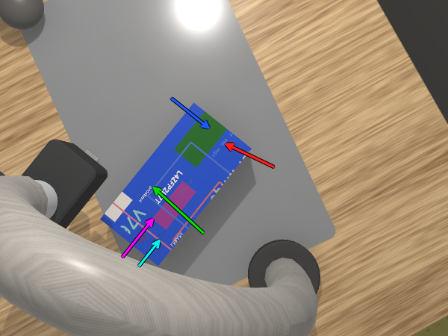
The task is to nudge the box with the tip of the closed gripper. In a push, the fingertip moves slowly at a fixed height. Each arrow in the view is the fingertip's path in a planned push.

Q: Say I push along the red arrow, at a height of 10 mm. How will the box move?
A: It slides, and turns counterclockwise by about 15° (seen from above).
